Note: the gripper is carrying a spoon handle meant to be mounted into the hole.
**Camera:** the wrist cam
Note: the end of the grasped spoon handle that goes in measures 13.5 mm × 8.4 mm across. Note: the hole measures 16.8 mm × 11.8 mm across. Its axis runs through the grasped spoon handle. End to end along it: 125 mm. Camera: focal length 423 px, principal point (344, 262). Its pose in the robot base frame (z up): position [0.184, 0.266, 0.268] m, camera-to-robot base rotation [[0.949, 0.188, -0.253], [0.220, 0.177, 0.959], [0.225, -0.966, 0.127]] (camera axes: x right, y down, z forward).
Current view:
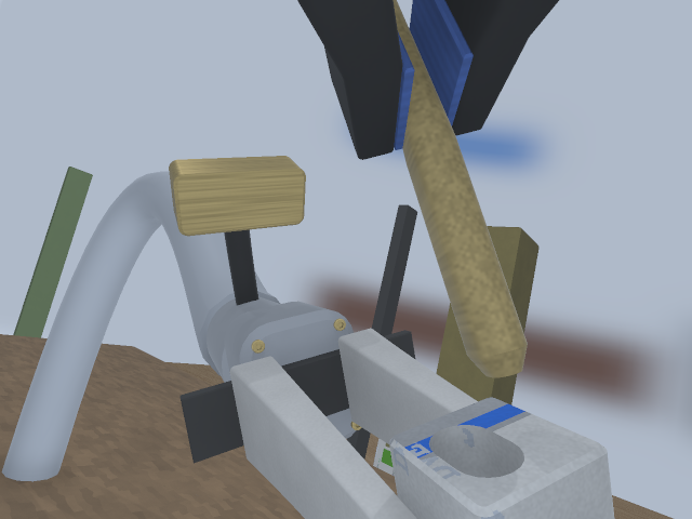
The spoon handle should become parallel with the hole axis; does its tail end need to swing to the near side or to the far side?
Near side
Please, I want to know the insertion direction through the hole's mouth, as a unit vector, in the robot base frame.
[0.31, 0.30, -0.90]
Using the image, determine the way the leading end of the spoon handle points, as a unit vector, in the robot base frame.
[0.47, 0.06, -0.88]
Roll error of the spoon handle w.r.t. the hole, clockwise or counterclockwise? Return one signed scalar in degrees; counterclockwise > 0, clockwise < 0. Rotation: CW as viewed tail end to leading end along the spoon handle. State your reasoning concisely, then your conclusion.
Across its leading end, its midline runs from (489, 377) to (517, 369)
Matched to the hole, that would run from (492, 377) to (514, 368)
So it's rolled about 20° clockwise
=> -20
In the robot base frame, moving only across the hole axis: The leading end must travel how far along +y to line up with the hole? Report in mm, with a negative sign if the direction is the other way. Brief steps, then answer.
Move right ≈ -6.4 mm, along [0.95, -0.08, 0.30]
Move to the far side ≈ -5.1 mm, along [-0.02, 0.95, 0.31]
y: -6.4 × -0.08 + -5.1 × 0.95 = -4.3 mm
=> -4.3
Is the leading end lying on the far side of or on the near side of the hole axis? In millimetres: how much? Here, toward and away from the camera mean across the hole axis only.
Far side, 5.1 mm
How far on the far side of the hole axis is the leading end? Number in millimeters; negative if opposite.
5.1
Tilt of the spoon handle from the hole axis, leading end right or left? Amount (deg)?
Right, 10 degrees
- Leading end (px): (503, 373)
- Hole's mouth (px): (473, 448)
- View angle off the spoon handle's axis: 81 degrees
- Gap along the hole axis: 10.7 mm
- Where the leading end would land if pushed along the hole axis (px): (511, 432)
